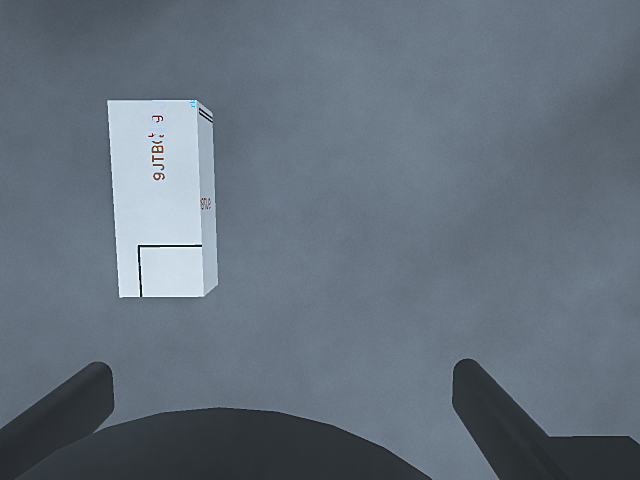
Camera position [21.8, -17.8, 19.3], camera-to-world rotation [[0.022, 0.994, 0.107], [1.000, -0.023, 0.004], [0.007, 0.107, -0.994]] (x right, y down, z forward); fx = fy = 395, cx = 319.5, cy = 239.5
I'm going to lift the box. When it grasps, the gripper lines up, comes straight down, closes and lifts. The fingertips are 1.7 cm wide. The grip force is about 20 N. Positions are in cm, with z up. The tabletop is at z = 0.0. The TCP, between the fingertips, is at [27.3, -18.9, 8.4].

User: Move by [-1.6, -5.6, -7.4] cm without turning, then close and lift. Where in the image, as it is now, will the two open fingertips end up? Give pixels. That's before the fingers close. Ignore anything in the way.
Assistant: [74, 282] and [280, 281]

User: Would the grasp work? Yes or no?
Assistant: Yes
